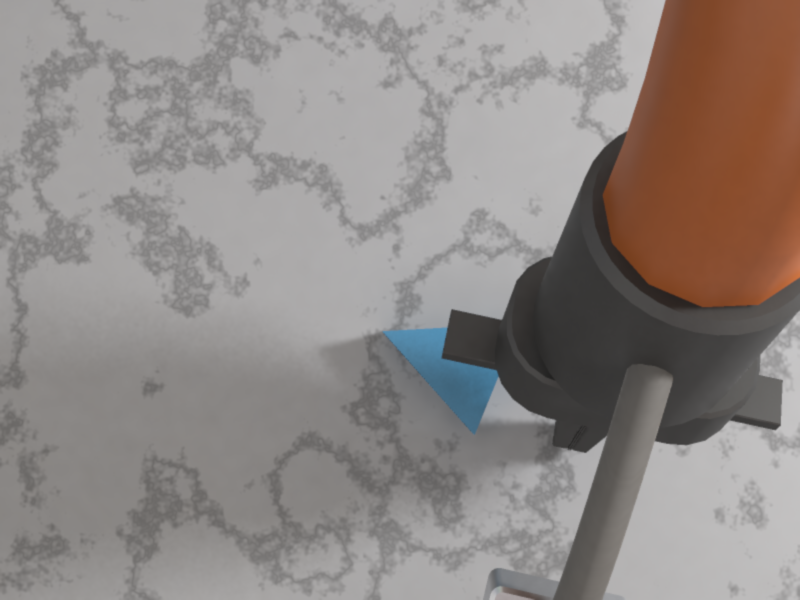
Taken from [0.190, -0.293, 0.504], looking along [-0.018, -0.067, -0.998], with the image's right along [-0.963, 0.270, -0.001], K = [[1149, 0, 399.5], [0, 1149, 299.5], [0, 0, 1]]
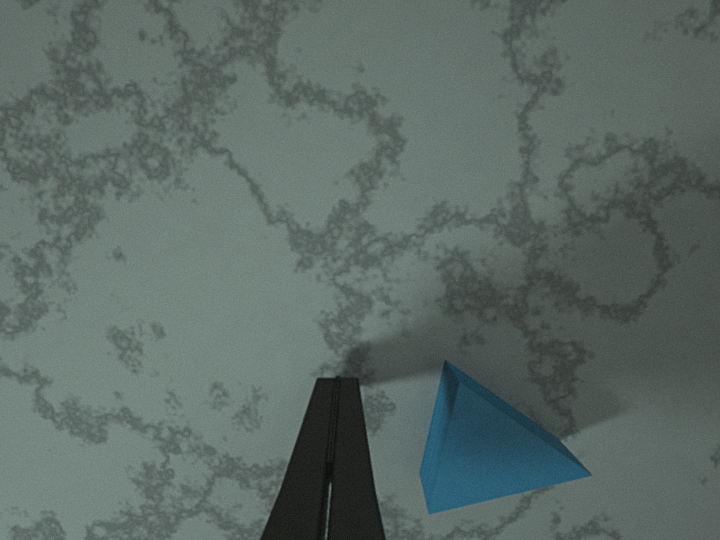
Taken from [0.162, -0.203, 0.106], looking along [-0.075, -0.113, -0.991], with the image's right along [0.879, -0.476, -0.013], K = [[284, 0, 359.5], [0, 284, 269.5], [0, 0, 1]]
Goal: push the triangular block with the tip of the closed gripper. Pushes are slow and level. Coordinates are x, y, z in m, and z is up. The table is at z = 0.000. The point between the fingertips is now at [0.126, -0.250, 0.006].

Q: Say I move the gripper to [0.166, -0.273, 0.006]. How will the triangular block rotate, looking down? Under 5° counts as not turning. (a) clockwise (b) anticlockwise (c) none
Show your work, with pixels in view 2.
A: The push goes from [338, 386] to [460, 390].
In view 2, it goes mostly right.
The center of mass is at [483, 440]. Projected to the push's height, it's at [480, 435].
The push's line passes above the center of mass.
Pushing right, above the center of mass, turns it clockwise.
Answer: a
